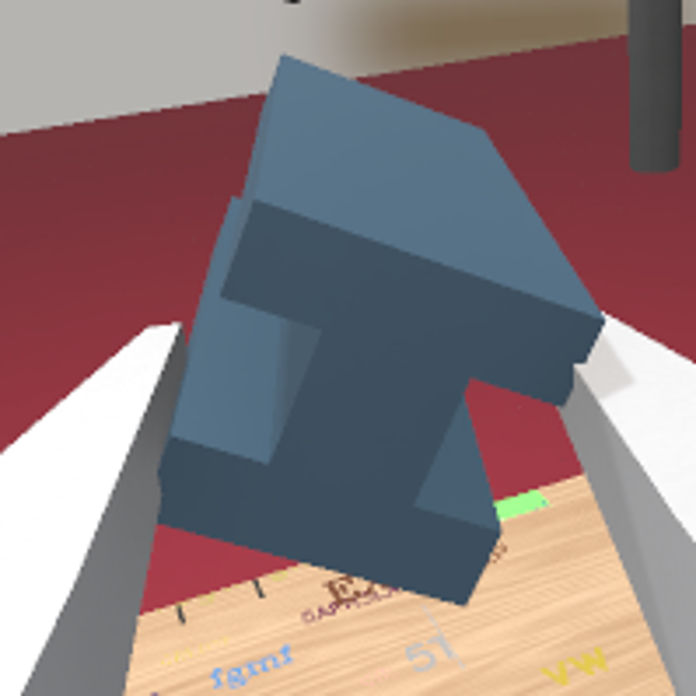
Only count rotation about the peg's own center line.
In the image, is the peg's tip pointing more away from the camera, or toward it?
away
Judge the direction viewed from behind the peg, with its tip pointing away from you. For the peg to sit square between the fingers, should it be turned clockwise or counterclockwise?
counterclockwise
